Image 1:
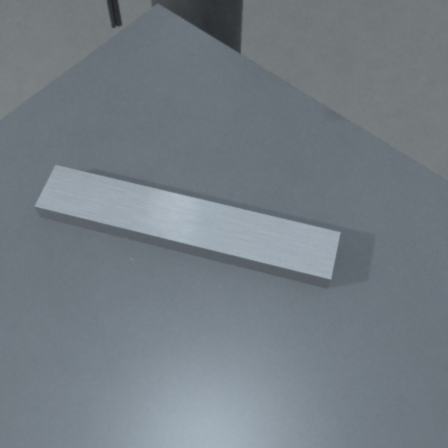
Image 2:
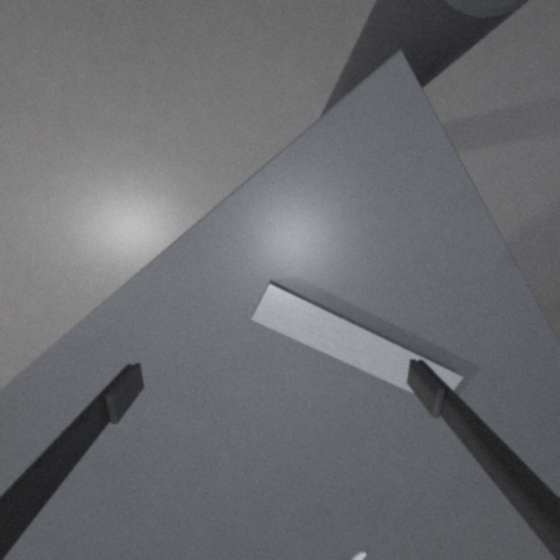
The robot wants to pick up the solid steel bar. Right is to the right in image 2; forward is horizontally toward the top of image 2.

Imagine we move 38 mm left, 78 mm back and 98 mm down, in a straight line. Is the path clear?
Yes.
